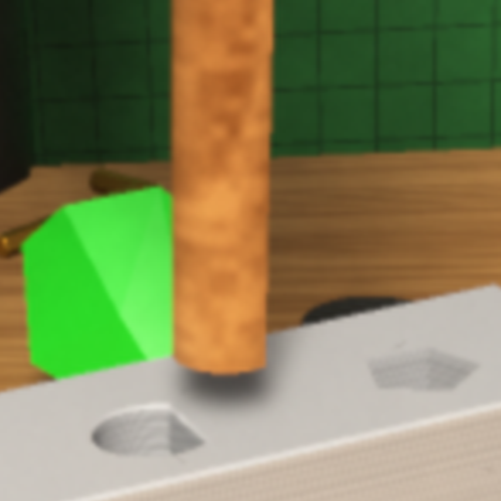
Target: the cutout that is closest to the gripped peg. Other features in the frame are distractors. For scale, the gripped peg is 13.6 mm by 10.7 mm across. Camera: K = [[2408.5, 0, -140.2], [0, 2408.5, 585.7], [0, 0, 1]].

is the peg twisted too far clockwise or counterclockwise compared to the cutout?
clockwise
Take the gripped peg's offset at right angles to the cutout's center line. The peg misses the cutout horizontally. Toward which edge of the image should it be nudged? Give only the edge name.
left
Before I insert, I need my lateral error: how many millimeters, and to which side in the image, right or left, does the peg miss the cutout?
9.7 mm, right
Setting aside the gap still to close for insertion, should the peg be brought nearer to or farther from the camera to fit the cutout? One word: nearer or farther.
nearer
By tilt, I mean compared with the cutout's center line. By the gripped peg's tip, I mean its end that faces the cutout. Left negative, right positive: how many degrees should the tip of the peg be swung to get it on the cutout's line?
2.4°
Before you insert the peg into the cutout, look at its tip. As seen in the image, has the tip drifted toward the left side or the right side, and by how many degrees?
The left side, 2.4 degrees
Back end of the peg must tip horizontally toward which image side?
Left
